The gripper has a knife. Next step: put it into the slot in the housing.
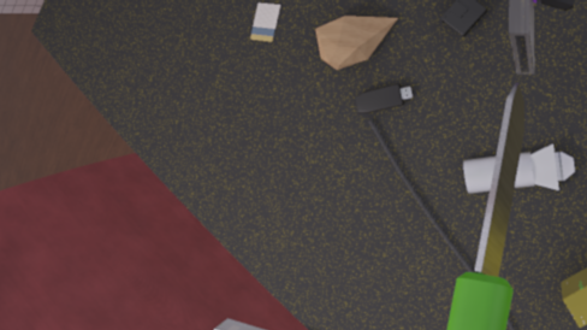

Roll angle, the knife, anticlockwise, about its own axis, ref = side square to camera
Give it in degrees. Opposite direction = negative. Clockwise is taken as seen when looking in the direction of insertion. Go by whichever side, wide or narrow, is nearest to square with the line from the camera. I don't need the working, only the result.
13
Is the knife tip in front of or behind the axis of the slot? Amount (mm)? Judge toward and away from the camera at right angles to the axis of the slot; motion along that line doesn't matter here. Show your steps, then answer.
Tip at [520, 92], slot at [522, 55]
Gap along the axis ≈ 18.3 mm
Pushed straight in, it lands at [520, 41]
Its miss has a component of 13.6 px toward the viewer
Scale that way ≈ 1.68 px/mm
Offset = 13.6 / 1.68 = 8.1 mm
=> In front, 8.1 mm
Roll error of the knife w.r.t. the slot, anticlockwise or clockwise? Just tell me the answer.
Anticlockwise
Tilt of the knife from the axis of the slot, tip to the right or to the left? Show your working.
Tip at [520, 92]
50 mm back along its center line: [490, 260]
If it were straight, that would be at [515, 263]
The difference has a component of 25.3 px to the left
At about 3.76 px/mm, that's 25.3 / 3.76 = 6.7 mm
Its tail end leans asin(6.7 / 50) = 8° that way, so its tip points to the right
=> Right
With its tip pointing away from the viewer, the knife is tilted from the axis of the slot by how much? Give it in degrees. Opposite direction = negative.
0
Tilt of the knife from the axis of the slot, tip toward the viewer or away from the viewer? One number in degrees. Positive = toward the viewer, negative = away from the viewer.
0
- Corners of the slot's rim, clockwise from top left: [514, 35], [524, 35], [529, 72], [520, 72]
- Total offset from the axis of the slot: 8.1 mm
